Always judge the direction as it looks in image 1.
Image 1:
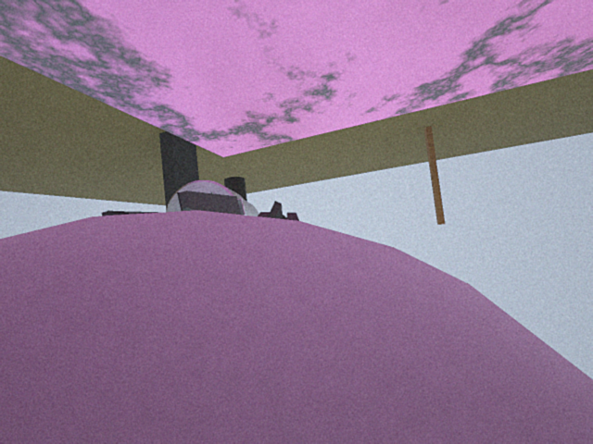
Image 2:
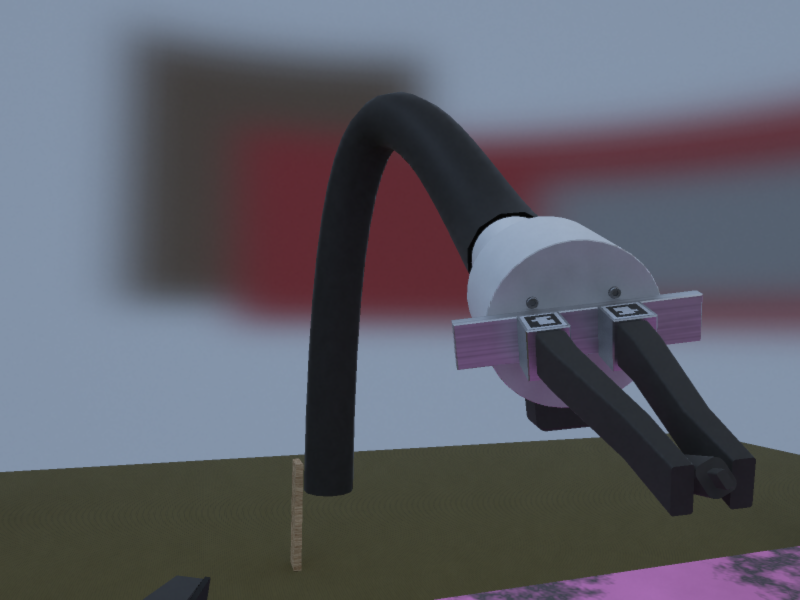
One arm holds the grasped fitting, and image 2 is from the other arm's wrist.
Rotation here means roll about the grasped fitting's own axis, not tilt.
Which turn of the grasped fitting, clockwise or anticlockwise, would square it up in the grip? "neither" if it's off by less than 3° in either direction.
anticlockwise
